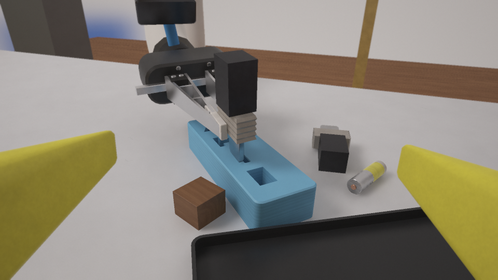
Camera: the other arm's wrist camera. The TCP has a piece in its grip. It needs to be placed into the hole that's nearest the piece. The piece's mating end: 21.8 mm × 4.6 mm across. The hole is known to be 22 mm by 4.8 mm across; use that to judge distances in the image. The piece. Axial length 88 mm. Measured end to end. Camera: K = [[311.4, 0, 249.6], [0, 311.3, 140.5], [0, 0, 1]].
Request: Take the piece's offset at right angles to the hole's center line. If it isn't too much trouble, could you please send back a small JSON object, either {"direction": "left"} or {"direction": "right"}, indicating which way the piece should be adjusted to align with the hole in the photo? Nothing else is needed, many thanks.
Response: {"direction": "right"}
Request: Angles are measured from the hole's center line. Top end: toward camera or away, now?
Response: toward
